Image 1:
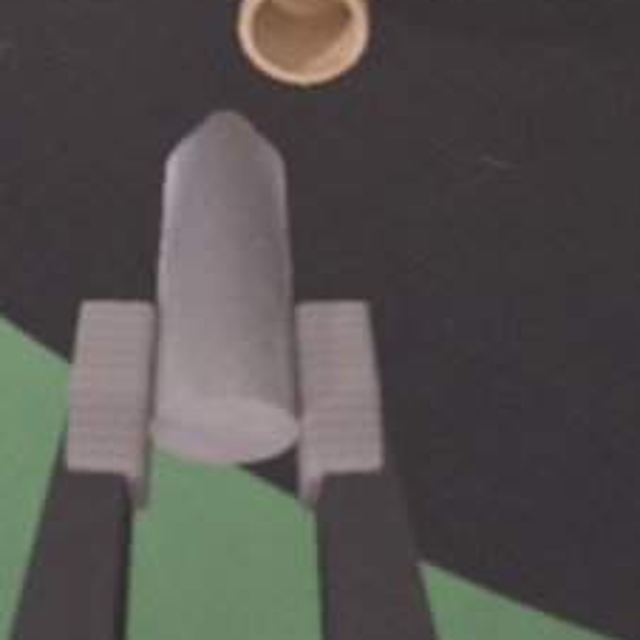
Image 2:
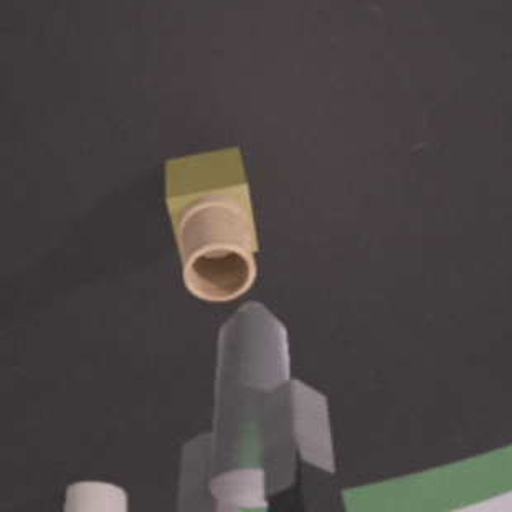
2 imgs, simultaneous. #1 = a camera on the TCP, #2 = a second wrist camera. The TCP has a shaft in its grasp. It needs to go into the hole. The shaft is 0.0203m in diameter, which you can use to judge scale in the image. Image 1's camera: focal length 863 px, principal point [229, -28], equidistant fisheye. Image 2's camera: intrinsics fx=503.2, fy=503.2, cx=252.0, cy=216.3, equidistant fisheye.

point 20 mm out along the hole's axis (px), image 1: [300, 82]
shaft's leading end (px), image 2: [252, 310]
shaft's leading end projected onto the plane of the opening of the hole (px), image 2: [241, 250]
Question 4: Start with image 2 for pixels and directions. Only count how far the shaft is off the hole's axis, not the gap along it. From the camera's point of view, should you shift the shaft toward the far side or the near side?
The far side
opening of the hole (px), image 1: [303, 30]
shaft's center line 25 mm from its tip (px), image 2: [252, 369]
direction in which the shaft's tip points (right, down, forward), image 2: [0.00, -0.53, 0.85]
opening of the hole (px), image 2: [219, 273]
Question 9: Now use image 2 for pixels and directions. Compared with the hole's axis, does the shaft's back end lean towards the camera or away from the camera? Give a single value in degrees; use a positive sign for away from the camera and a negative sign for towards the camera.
0
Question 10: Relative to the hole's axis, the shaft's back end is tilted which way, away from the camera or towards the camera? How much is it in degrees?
0°
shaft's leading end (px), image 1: [225, 125]
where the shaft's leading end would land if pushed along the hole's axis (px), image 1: [241, 31]
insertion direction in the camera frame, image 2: [-0.13, -0.51, 0.85]
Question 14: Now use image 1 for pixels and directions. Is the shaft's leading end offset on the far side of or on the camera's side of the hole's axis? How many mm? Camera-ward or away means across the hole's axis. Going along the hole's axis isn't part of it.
2 mm to the far side
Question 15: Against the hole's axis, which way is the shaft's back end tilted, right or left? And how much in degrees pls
6° right
